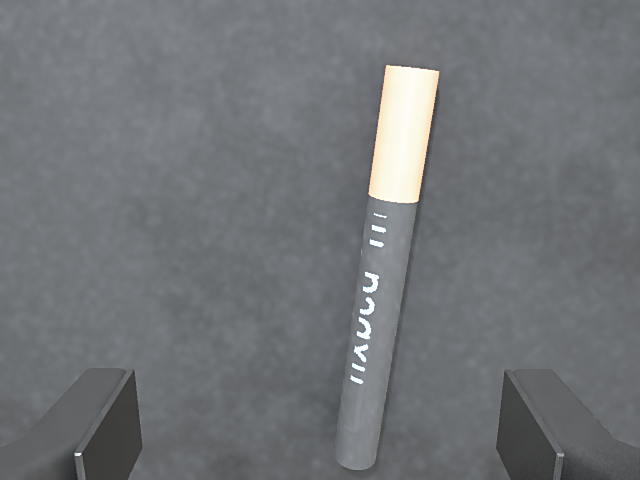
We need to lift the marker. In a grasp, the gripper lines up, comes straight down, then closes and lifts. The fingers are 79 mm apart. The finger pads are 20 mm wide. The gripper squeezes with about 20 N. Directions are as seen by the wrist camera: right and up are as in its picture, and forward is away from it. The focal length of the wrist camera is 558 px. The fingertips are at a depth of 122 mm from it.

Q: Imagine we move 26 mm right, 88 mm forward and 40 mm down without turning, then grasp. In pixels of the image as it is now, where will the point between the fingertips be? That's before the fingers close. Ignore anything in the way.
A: [388, 443]

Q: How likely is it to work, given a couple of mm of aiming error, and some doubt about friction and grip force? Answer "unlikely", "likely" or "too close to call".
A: likely

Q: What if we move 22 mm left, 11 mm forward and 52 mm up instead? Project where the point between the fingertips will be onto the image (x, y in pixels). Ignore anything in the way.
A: [226, 175]

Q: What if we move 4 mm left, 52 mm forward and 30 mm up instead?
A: [306, 262]

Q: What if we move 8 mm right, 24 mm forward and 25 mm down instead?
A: [351, 477]

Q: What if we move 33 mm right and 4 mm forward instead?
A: [463, 403]

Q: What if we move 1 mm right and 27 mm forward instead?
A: [324, 378]

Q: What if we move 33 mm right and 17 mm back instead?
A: [494, 435]

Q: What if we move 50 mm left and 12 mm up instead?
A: [89, 354]
